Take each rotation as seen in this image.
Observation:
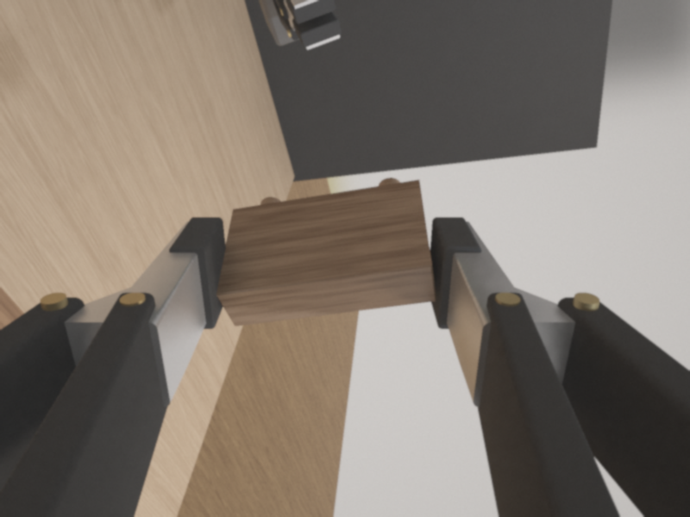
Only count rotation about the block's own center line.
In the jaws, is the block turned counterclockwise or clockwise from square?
counterclockwise
